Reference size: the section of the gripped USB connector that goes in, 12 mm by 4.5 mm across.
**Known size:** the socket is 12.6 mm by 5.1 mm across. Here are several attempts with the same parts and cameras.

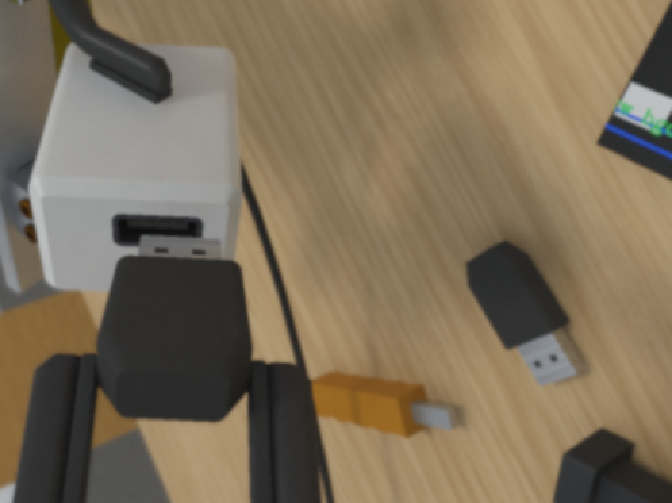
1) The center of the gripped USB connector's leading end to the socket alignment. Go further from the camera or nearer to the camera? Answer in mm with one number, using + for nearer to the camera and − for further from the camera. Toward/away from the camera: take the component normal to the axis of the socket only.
-2.2
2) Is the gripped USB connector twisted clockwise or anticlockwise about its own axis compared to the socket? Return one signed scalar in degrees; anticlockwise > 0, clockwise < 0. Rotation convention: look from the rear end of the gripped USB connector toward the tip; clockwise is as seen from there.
0
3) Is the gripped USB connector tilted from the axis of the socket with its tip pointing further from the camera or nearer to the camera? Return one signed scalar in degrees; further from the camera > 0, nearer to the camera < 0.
+21
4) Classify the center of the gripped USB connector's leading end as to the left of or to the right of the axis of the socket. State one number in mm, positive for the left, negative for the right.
-3.7
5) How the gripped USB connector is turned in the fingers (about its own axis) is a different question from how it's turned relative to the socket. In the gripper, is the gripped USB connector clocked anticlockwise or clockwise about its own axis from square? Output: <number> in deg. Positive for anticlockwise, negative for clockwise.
0
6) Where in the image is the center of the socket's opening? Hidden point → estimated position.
(157, 231)
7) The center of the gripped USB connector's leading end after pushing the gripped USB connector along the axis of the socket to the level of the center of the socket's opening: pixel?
(181, 223)
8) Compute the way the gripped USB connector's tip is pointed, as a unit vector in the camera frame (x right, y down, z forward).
[0.01, -0.47, 0.88]

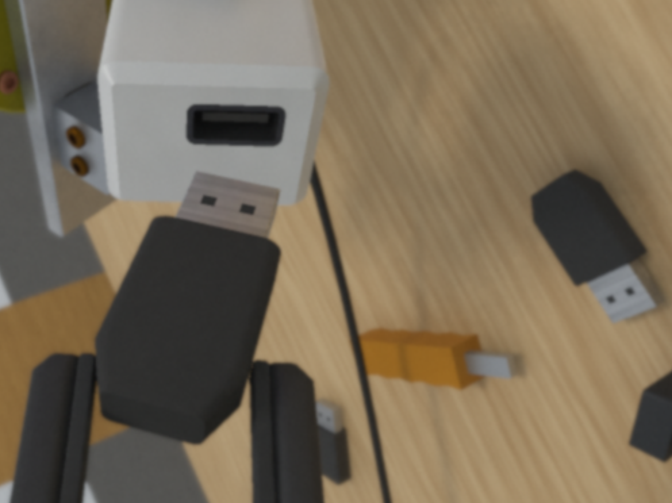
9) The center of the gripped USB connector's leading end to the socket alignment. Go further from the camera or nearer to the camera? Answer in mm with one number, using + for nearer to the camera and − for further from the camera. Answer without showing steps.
+2.5
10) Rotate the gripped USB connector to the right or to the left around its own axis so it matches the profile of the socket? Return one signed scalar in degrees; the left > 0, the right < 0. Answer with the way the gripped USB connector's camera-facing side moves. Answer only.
+1
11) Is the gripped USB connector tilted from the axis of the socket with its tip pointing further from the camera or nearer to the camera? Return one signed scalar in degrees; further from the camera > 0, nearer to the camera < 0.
+2
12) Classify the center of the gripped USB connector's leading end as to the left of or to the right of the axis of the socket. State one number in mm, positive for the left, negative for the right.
+0.2
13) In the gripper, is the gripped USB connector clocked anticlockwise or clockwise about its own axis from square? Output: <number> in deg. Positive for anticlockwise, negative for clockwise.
0
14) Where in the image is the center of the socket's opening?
(235, 125)
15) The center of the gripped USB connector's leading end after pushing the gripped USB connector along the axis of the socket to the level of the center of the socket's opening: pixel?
(234, 139)
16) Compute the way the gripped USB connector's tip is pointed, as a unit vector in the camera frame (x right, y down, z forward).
[0.28, -0.73, 0.62]

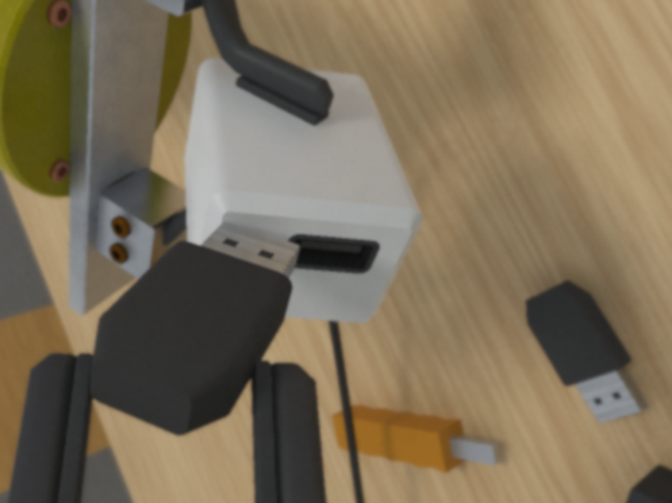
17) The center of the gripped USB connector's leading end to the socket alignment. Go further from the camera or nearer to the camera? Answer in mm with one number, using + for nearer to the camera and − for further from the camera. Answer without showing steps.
-7.7
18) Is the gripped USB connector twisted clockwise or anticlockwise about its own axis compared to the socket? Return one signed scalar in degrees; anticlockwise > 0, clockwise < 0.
+3
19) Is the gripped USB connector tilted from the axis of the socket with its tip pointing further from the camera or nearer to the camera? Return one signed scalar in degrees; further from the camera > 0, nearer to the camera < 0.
+21
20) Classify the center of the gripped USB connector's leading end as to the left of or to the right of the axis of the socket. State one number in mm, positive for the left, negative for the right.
+10.2
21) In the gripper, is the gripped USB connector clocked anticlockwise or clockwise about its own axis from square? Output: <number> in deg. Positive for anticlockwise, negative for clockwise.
-5
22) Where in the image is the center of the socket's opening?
(330, 254)
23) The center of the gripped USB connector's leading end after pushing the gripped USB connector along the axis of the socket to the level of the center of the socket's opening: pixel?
(256, 232)
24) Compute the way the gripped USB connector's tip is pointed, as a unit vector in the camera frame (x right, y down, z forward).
[0.41, -0.48, 0.77]

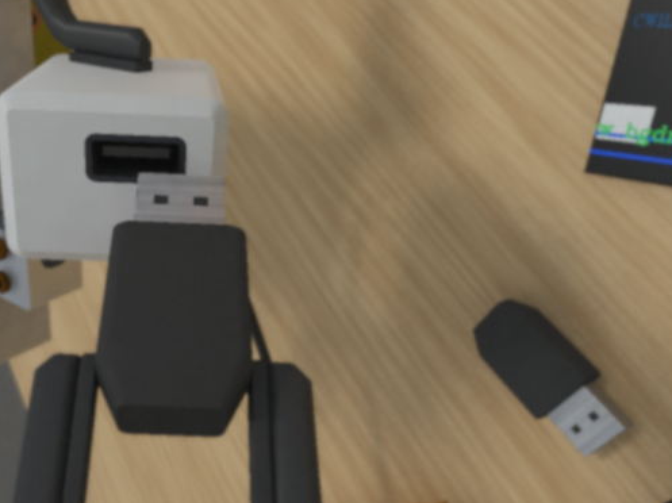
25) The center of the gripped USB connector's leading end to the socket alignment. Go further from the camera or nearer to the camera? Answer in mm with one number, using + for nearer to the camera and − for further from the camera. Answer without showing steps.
+2.0
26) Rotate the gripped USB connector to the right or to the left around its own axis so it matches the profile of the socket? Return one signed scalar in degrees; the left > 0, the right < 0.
0
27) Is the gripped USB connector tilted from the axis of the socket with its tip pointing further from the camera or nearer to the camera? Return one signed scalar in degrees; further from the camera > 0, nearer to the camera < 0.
-22
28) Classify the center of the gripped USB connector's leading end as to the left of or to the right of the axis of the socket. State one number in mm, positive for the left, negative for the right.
-6.9
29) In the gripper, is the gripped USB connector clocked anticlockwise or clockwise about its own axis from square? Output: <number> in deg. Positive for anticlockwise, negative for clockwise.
0
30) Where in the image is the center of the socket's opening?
(135, 159)
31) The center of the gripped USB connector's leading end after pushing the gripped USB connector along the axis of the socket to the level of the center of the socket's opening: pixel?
(181, 178)
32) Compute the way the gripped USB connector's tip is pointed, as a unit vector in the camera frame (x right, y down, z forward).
[0.02, -0.76, 0.65]

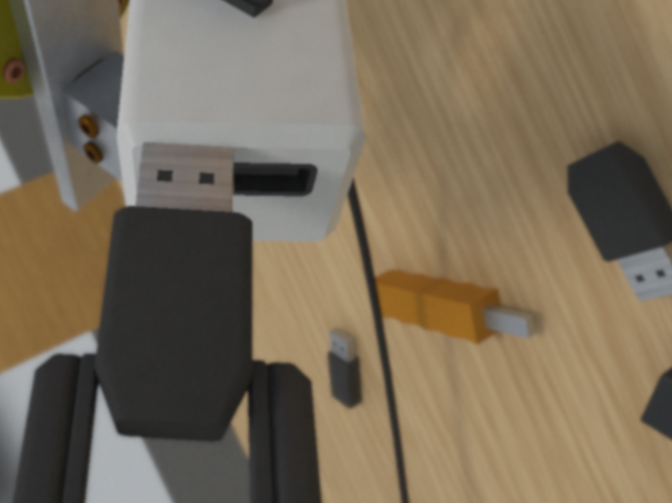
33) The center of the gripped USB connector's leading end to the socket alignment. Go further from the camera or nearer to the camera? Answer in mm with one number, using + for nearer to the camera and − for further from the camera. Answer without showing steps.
-5.8
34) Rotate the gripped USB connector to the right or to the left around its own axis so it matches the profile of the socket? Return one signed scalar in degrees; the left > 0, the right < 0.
+2
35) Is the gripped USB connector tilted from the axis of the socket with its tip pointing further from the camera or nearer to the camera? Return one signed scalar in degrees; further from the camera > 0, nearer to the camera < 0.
0
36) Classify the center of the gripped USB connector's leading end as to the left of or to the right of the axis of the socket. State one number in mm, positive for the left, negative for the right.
+10.3
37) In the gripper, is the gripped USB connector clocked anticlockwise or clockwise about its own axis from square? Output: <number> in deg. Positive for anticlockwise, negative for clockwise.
0
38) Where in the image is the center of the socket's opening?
(263, 179)
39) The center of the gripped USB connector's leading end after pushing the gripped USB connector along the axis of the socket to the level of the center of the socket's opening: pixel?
(187, 153)
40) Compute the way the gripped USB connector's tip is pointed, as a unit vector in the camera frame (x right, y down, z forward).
[0.05, -0.88, 0.48]

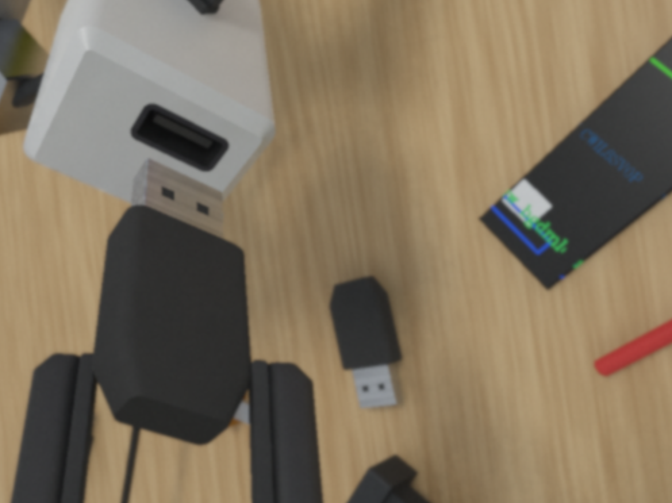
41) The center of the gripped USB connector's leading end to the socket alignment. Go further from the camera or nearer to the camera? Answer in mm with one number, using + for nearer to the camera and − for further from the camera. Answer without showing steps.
0.0
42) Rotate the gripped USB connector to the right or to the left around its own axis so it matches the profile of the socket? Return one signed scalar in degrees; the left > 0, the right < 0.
0
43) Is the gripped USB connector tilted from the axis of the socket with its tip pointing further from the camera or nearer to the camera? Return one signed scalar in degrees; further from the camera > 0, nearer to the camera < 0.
0
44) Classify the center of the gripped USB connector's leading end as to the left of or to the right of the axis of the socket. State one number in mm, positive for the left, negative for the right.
0.0
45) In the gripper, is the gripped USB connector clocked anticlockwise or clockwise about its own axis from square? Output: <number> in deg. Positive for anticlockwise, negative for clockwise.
-27
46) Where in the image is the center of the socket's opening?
(180, 139)
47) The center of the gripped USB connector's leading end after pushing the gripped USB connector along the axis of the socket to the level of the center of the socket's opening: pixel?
(179, 139)
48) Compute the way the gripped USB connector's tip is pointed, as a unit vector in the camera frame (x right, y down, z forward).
[0.01, -0.76, 0.64]

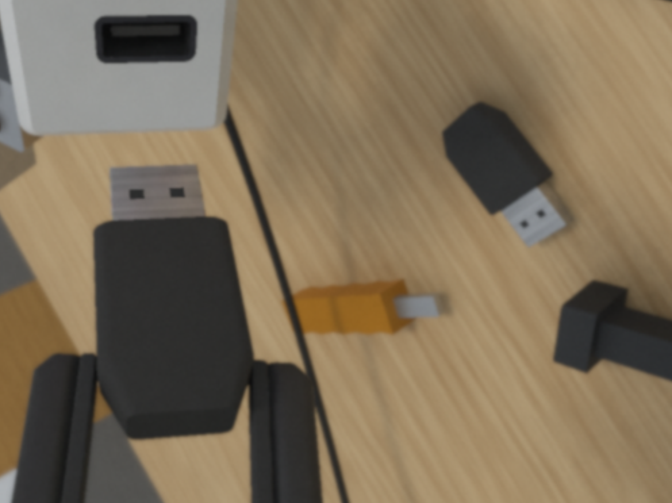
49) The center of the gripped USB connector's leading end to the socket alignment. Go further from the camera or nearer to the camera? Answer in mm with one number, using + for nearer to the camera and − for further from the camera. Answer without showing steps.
+10.7
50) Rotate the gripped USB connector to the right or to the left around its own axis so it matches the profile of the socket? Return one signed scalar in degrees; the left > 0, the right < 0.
0
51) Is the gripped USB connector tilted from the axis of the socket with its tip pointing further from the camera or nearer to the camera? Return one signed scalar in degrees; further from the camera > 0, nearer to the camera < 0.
-3
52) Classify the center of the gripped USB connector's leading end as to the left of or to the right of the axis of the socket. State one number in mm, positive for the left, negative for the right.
+1.6
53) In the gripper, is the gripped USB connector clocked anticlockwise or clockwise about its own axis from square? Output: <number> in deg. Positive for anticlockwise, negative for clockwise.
0
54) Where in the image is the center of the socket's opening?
(146, 39)
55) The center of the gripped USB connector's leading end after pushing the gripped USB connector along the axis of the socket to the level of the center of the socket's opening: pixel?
(144, 106)
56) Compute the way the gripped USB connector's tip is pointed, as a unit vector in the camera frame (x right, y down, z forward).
[-0.11, -0.79, 0.60]

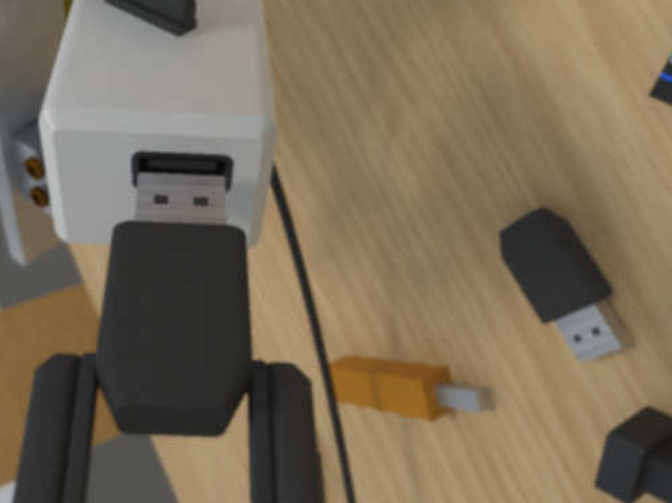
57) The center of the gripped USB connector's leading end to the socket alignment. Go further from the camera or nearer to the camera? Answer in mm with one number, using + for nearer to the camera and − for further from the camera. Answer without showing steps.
0.0
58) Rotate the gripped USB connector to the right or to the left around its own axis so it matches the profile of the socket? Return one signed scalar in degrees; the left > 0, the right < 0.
0
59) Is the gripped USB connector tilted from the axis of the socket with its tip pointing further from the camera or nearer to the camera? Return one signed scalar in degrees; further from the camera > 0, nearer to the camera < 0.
0
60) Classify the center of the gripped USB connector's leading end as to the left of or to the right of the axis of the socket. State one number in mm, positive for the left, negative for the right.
0.0
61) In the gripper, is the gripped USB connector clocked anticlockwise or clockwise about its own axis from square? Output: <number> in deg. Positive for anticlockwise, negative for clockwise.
0
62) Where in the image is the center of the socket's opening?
(182, 173)
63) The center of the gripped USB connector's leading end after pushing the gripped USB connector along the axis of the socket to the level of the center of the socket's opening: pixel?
(182, 173)
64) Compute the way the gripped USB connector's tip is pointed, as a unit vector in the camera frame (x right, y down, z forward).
[0.02, -0.76, 0.65]
